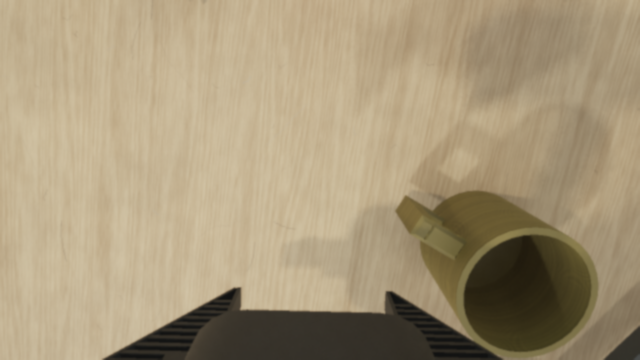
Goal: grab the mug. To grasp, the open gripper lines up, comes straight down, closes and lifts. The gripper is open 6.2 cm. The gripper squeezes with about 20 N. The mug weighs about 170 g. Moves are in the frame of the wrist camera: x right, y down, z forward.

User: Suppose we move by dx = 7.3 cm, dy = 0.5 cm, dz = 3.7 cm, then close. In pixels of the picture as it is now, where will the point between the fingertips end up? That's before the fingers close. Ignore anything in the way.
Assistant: [453, 288]

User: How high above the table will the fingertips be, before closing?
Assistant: 6.8 cm

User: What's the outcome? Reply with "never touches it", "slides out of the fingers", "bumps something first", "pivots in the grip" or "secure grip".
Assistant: secure grip
